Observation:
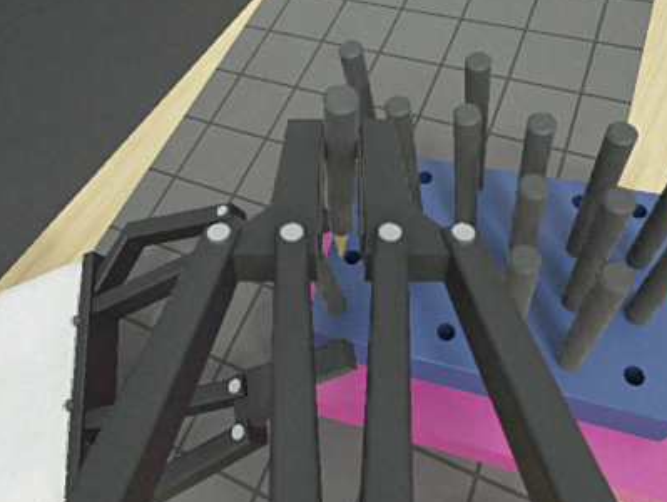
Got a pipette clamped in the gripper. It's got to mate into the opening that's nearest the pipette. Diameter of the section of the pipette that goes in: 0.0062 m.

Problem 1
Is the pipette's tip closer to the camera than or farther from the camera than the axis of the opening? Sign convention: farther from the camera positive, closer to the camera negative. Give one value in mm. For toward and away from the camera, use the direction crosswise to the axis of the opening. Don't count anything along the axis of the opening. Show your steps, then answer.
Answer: Tip at (341,254), opening at (352,257)
Gap along the axis ≈ 13.8 mm
Pushed straight in, it lands at (346,268)
Its miss has a component of 7.8 px closer to the camera
Scale that way ≈ 2.25 px/mm
Offset = 7.8 / 2.25 = 3.5 mm
Answer: -3.5
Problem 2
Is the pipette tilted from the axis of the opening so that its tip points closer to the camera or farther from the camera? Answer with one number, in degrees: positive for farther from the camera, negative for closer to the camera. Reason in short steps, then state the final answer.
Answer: Tip at (341,254)
50 mm back along its center line: (341,202)
If it were straight, that would be at (314,190)
The difference has a component of 19.2 px closer to the camera
At about 2.7 px/mm, that's 19.2 / 2.7 = 7.1 mm
Its top leans asin(7.1 / 50) = 8° that way, so its tip points farther from the camera
Answer: 8
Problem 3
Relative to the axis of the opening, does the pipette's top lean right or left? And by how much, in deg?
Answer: 7 degrees right
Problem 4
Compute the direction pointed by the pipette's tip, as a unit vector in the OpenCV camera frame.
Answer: [0.00, 0.48, 0.88]
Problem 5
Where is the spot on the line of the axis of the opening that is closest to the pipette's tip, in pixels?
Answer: (346,243)
